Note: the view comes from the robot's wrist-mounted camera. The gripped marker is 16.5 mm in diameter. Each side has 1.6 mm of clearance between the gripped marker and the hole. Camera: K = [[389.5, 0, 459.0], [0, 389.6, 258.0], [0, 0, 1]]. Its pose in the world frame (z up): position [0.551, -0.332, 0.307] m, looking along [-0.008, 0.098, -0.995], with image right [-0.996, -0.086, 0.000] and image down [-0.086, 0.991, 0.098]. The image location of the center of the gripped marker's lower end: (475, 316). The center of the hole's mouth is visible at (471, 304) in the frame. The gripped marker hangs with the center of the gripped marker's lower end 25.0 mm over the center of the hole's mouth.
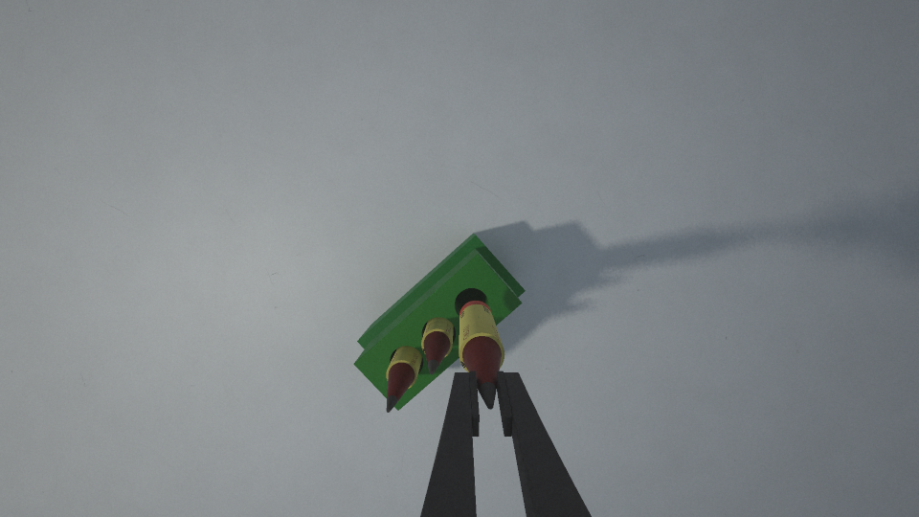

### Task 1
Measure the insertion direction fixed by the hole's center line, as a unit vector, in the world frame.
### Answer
[0.00, 0.00, -1.00]
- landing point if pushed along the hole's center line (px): (473, 305)
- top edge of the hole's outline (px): (471, 288)
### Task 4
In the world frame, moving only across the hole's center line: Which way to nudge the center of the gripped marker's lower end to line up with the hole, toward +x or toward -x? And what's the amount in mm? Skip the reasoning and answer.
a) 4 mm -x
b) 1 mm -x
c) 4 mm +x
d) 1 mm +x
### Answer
d
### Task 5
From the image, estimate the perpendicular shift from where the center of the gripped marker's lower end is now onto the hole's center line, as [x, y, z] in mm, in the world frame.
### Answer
[1.2, -0.1, 0.0]
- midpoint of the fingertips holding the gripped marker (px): (486, 379)
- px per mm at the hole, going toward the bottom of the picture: 1.7
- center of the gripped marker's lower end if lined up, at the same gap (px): (473, 315)
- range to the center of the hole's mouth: 22.5 cm
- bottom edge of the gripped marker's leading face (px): (475, 329)
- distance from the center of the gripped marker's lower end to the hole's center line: 1 mm
